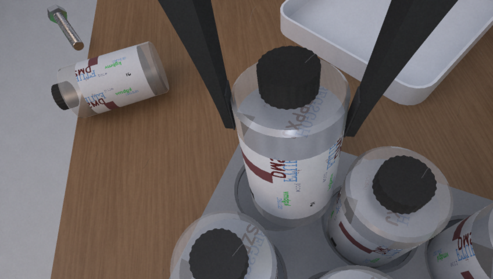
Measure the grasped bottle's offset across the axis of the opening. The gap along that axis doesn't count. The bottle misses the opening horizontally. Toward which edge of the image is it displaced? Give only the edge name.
right

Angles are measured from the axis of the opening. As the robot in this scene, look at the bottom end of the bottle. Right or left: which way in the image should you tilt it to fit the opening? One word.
left

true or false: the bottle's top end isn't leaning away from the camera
false

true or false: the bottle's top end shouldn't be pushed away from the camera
true

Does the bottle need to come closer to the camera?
No.
